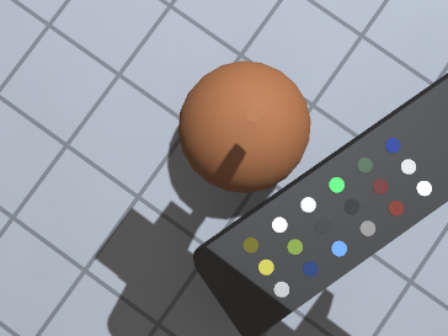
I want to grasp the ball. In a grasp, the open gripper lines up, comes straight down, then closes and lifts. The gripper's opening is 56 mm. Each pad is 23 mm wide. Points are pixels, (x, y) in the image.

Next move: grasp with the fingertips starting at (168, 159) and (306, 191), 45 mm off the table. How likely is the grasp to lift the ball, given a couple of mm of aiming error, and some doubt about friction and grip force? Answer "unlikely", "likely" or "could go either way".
could go either way
